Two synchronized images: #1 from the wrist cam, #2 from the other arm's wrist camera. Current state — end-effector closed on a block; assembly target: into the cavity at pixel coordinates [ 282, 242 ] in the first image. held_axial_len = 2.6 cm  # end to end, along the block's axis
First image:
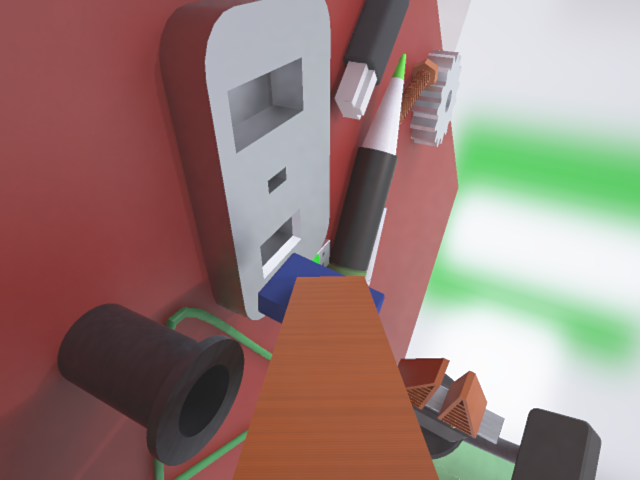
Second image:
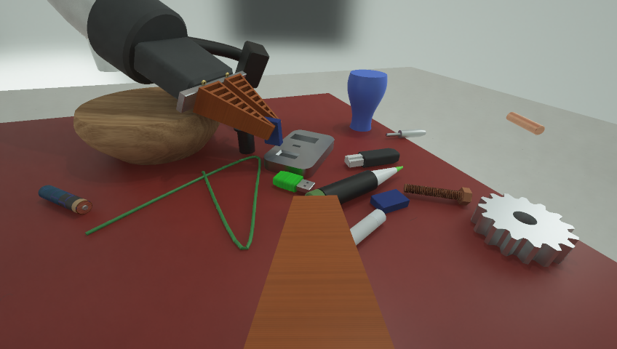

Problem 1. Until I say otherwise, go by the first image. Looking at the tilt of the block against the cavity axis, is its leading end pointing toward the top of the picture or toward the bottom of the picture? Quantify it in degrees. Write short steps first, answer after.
Leading end at (275, 280)
10 mm back along its center line: (310, 297)
If it were straight, that would be at (310, 293)
The difference has a component of 4.4 px toward the bottom of the picture
At about 4.17 px/mm, that's 4.4 / 4.17 = 1.1 mm
Its tail end leans asin(1.1 / 10) = 6° that way, so its leading end points toward the top of the picture
Final answer: Up, 6°
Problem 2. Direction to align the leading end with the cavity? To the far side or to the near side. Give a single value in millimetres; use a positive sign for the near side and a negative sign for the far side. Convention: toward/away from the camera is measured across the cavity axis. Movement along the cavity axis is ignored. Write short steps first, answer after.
The first image: leading end at (275, 280), cavity at (282, 242)
The second image: leading end at (274, 143), cavity at (287, 154)
Let g be the gap along the axis, d the offset away from the first image's camera, and s the offset downward in the first image
s ≈ 10.2 mm
In the first image it looks 1.2 mm out along the axis: 0.89 g + 0.45 d - 0.02 s = 1.2
In the second image it looks 10.6 mm out along the axis: 0.88 g - 0.45 d - 0.14 s = 10.6
Solving: g = 7.6 mm, d = -11.9 mm
Final answer: -11.9
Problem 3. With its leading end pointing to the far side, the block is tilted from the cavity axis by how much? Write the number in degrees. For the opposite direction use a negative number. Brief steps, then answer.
If it were straight, the block would be seen about 64° from end-on
It's seen about 70° from end-on
Its tail end leans 70 - 64 = 6° to the far side, so its leading end points to the near side
Final answer: -6
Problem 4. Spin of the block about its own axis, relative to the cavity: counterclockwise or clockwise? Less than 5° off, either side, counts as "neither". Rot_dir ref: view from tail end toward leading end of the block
neither
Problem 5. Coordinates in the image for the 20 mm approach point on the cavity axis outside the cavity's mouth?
(346, 263)
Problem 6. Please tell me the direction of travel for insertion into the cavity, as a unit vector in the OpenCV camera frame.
[-0.89, -0.27, 0.37]
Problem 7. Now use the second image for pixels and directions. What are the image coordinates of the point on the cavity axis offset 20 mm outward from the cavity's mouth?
(287, 135)
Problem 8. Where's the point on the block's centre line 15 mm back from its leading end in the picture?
(272, 129)
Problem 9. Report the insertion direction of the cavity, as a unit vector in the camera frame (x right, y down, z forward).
[-0.03, 0.84, 0.54]
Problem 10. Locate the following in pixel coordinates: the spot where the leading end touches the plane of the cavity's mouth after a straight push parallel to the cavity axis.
(274, 150)
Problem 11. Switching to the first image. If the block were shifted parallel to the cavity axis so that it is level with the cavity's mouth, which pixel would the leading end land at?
(250, 271)
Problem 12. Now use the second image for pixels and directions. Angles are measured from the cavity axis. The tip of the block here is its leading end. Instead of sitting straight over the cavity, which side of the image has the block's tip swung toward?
Right
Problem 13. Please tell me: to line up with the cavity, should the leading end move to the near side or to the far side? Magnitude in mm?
Near side, 8.6 mm
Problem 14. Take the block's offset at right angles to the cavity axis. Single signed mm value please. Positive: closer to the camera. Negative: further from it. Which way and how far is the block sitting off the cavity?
-8.6
